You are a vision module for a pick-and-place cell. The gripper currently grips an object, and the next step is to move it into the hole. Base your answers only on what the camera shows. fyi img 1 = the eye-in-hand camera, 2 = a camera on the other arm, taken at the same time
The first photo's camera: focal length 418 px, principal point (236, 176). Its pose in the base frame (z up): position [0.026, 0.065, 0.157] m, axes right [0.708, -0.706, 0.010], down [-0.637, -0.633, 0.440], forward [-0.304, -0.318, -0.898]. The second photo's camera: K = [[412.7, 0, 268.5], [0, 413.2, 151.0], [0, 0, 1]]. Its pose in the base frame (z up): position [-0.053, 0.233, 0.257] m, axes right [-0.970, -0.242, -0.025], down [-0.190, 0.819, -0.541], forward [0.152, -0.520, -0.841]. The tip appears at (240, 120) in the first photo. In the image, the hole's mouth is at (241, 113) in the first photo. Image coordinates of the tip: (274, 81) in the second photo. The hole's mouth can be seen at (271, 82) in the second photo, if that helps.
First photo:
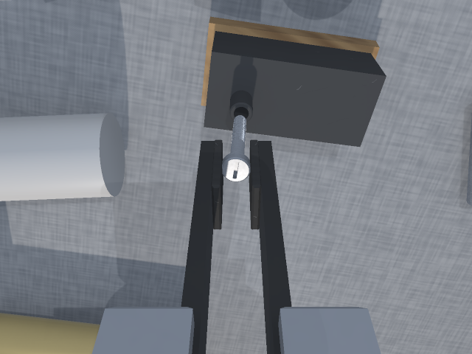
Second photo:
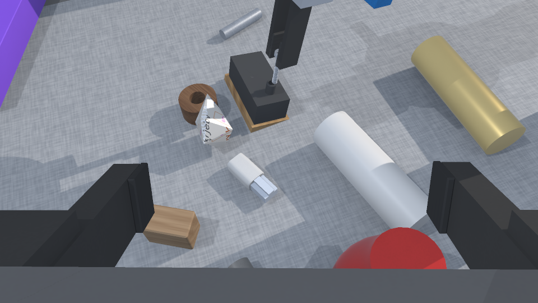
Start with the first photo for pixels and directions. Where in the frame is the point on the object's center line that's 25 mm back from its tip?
(236, 162)
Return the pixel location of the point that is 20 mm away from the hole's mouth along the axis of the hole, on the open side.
(240, 148)
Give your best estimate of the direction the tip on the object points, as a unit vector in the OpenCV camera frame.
[0.05, -0.56, 0.83]
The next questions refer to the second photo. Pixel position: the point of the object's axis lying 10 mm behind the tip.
(276, 72)
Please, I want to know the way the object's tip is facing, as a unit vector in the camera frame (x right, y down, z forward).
[-0.12, 0.56, 0.82]
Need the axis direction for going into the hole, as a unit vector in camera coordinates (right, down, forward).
[-0.14, 0.59, 0.79]
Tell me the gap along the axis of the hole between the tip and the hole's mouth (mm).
0 mm
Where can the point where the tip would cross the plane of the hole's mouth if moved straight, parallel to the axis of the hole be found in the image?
(274, 82)
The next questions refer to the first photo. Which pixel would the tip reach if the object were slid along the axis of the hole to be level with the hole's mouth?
(240, 120)
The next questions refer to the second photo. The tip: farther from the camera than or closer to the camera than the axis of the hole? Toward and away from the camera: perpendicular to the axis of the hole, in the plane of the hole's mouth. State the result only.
farther
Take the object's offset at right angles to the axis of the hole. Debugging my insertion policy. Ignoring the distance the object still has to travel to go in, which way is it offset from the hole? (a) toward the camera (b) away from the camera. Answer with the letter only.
b
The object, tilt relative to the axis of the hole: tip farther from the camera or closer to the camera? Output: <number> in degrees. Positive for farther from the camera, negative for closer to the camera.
3
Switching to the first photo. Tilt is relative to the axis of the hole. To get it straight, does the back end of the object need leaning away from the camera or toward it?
Away from the camera
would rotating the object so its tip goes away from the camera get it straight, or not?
no
